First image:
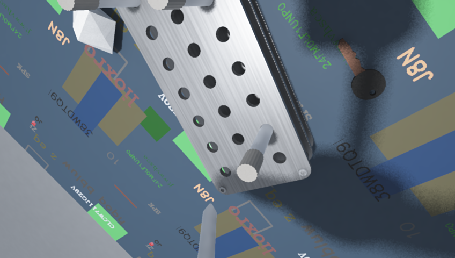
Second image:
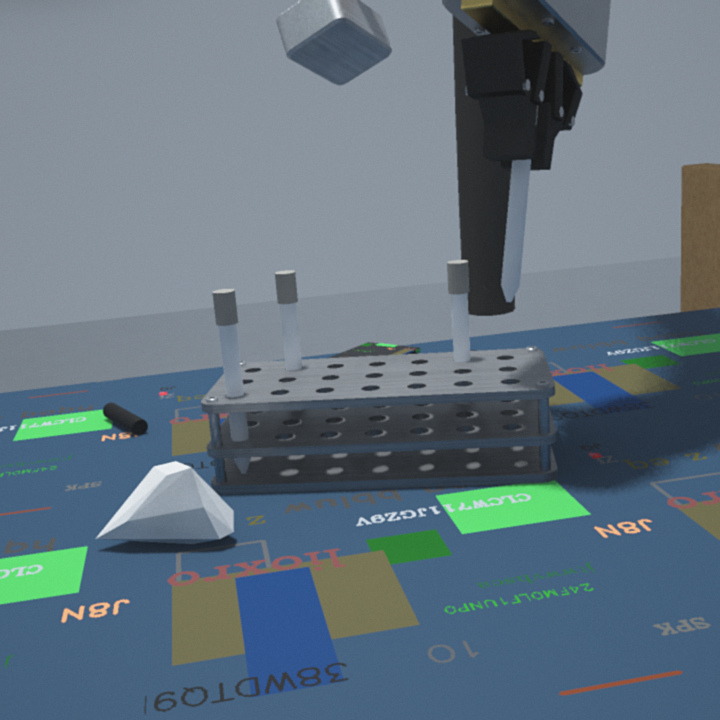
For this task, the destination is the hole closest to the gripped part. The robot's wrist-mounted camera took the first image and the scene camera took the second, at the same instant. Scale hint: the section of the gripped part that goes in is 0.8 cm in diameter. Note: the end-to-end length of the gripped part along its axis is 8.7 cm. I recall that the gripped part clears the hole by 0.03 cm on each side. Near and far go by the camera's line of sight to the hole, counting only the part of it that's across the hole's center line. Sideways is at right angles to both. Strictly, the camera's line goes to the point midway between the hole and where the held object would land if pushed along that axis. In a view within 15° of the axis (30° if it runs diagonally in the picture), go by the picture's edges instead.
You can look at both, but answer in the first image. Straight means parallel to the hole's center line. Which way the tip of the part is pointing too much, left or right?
It points too much to the left.
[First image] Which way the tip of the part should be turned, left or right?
It should be turned to the right.
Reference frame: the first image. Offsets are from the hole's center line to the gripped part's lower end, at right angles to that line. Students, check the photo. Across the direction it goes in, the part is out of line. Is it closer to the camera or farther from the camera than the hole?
Closer
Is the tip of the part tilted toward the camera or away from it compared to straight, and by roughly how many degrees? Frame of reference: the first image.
Away from the camera, 8°
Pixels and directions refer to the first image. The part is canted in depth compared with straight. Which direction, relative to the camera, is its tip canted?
Away from the camera
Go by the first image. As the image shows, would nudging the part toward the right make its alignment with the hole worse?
Yes
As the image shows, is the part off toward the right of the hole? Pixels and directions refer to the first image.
Yes
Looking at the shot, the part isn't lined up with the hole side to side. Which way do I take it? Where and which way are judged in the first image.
Left
